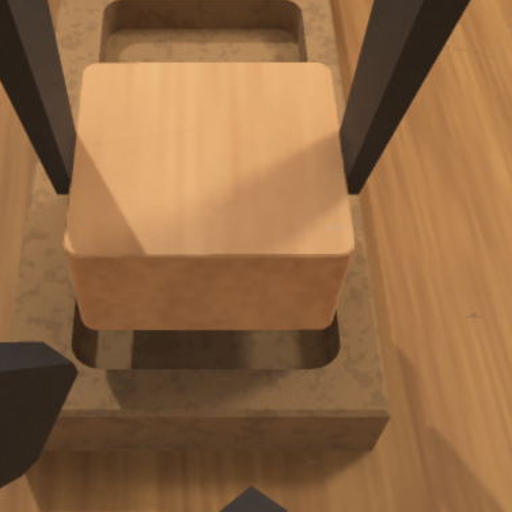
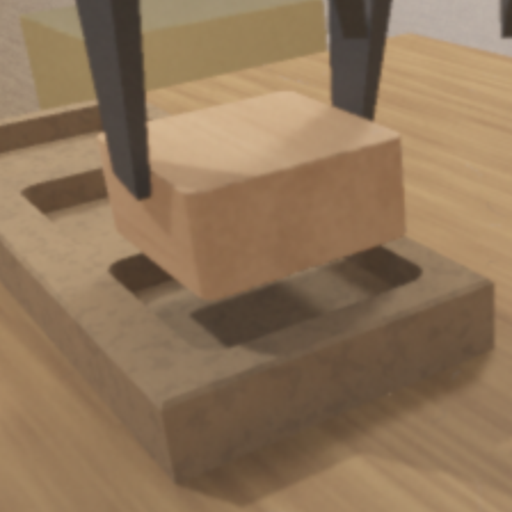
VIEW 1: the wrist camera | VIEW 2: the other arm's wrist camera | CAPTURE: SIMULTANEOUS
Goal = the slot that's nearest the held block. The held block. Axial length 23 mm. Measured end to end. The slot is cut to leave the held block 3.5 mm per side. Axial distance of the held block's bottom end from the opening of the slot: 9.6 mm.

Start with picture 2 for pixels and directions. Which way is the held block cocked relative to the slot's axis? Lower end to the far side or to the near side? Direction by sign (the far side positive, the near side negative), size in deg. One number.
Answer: 0
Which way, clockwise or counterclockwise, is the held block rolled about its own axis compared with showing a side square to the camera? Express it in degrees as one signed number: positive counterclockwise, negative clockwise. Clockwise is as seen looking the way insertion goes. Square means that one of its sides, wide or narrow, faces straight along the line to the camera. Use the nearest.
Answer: 25
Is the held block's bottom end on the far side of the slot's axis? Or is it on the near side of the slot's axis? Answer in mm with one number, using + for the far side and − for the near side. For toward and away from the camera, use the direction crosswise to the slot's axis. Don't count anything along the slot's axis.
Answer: -0.2
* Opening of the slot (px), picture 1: (205, 260)
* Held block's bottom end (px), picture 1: (206, 233)
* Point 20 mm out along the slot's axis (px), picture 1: (206, 198)
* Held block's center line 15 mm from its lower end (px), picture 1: (207, 182)
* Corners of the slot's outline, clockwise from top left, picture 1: (88, 168), (320, 168), (343, 369), (68, 369)
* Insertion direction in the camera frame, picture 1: [0.00, 0.47, 0.88]
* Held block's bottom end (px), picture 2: (258, 231)
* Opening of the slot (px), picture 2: (262, 269)
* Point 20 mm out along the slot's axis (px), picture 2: (251, 189)
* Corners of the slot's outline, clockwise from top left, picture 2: (99, 264), (305, 203), (434, 274), (203, 357)
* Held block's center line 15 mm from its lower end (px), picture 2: (250, 170)
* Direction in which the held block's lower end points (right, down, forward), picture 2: [0.05, 0.88, 0.48]
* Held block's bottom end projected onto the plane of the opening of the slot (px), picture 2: (263, 269)
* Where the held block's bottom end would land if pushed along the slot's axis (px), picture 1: (205, 261)
